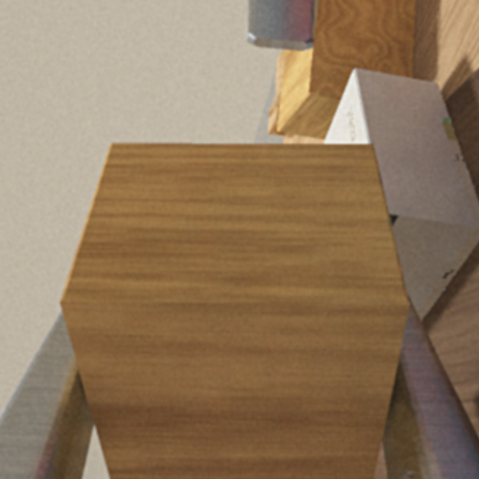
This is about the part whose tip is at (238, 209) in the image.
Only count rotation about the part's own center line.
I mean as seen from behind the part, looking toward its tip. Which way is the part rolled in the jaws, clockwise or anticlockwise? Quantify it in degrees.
0°
